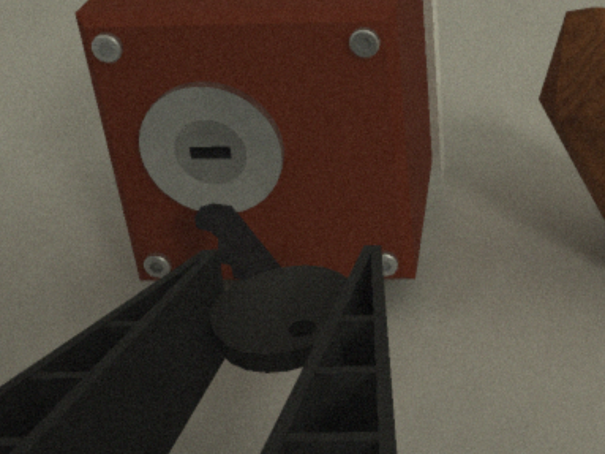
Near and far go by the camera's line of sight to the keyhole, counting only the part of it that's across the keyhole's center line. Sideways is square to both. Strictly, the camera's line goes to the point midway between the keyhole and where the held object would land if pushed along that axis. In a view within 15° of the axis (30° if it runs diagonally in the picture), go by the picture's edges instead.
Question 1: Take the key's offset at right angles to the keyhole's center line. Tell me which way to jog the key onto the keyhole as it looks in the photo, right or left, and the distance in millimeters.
Left, 4.1 millimeters
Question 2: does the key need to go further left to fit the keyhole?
yes
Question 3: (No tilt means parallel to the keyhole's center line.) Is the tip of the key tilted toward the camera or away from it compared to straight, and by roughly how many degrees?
Away from the camera, 20°
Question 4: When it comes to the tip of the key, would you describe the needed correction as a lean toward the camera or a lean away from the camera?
Toward
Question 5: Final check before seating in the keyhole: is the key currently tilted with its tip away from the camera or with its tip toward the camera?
It is tilted with its tip 20° away from the camera.
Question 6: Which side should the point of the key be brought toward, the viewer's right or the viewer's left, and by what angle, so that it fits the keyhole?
The viewer's right, 26°
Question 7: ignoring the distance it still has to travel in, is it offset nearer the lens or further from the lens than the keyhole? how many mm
further from the lens, 3.5 mm
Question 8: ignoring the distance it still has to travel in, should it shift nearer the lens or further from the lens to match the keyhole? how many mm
nearer the lens, 3.5 mm
